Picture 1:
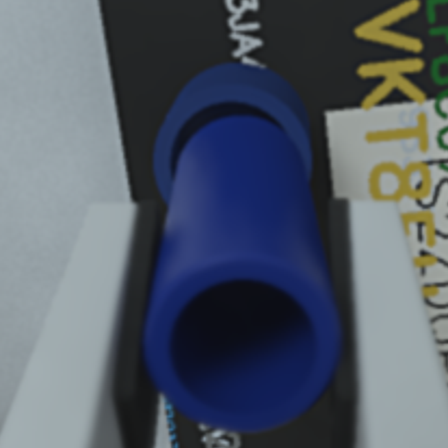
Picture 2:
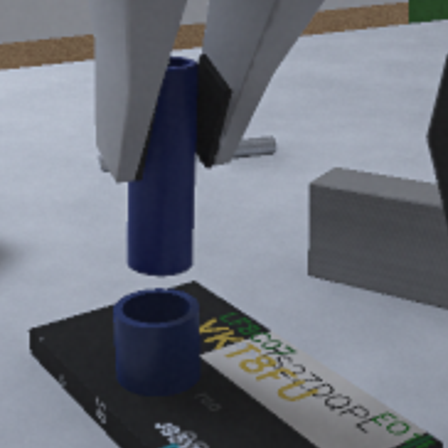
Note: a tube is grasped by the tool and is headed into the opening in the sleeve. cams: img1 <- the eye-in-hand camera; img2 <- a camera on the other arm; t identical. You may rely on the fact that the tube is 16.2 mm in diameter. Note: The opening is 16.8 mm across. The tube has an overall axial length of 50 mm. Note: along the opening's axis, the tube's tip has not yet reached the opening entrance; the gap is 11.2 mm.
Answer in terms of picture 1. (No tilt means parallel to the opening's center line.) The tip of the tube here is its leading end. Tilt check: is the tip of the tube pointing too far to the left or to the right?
left
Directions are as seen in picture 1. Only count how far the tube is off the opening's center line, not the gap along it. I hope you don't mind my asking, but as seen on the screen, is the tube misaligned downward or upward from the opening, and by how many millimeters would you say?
Upward, 0.7 mm
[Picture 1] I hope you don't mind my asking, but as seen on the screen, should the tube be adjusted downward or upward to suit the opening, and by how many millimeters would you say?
Downward, 0.7 mm
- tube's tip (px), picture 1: (241, 180)
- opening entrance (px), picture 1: (232, 163)
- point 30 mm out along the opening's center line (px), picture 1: (217, 231)
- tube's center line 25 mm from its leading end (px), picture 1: (242, 246)
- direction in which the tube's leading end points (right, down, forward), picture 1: [-0.02, -0.34, 0.94]
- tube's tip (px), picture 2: (159, 262)
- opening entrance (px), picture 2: (156, 307)
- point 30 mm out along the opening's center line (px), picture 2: (151, 192)
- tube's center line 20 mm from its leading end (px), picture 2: (161, 185)
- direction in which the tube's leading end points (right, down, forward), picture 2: [-0.02, 0.97, 0.25]
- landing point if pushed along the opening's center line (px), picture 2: (161, 304)
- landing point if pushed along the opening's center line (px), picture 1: (245, 158)
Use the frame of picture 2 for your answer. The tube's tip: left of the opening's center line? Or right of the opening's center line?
right
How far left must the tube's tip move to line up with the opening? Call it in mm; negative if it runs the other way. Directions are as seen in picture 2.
1.3
